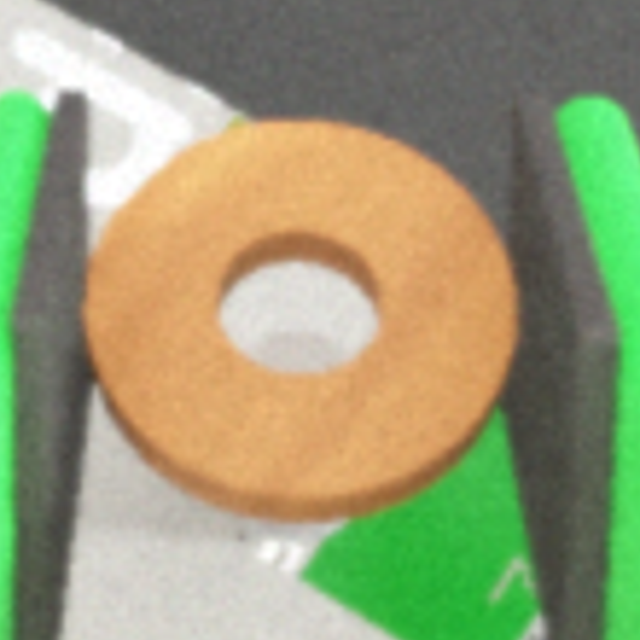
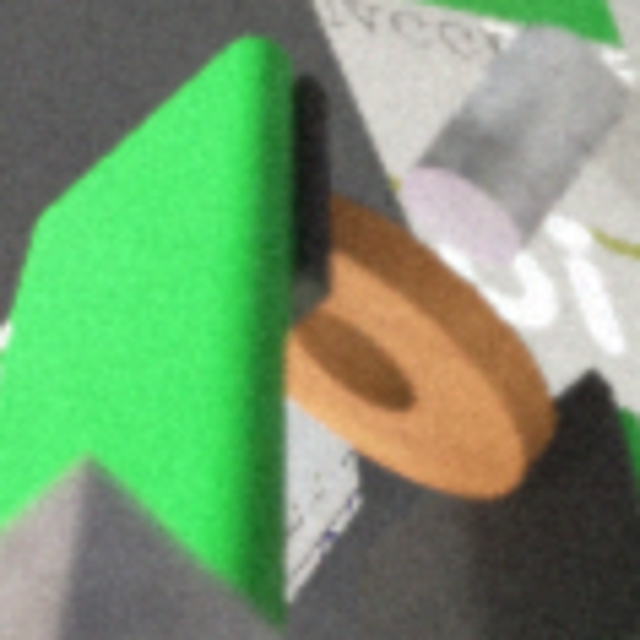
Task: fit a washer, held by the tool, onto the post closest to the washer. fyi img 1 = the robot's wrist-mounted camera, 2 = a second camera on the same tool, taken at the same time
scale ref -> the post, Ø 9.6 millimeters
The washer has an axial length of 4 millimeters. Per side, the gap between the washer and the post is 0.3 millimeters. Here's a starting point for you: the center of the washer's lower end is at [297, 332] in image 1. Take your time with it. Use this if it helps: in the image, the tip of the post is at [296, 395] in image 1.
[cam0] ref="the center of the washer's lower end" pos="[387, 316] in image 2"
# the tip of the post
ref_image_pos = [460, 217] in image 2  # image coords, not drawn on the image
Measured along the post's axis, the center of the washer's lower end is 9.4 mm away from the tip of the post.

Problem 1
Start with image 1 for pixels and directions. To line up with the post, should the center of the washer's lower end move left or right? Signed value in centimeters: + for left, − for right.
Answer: 0.0

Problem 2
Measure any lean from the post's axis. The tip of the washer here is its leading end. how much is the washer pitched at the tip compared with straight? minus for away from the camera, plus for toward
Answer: +3°

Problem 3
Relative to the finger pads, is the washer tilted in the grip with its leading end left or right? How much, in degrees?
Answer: 0 degrees
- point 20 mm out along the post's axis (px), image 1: [303, 257]
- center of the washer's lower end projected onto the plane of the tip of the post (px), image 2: [461, 218]
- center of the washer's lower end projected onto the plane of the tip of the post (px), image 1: [294, 394]
